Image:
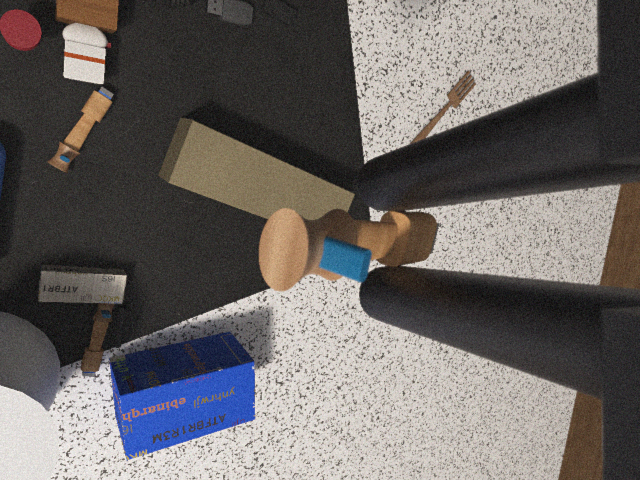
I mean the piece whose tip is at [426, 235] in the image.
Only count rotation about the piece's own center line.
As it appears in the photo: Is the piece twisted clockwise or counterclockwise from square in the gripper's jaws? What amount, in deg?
clockwise, 16°
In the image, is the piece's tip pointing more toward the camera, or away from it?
away
